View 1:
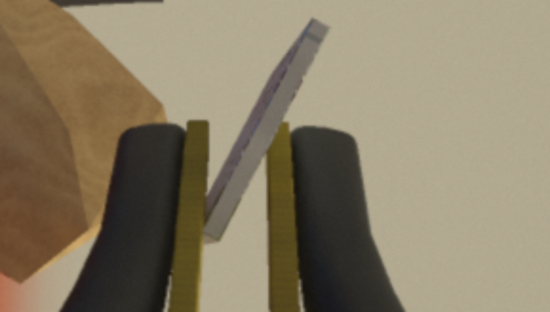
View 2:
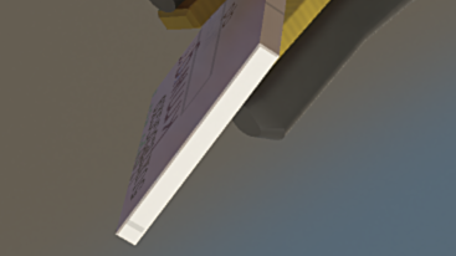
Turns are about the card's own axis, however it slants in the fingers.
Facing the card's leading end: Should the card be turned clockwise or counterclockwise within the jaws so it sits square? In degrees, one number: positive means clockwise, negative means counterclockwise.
26
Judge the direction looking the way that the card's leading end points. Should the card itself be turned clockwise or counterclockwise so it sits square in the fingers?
Counterclockwise
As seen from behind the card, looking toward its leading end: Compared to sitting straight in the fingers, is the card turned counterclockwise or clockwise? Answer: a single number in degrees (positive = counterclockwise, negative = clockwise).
-26
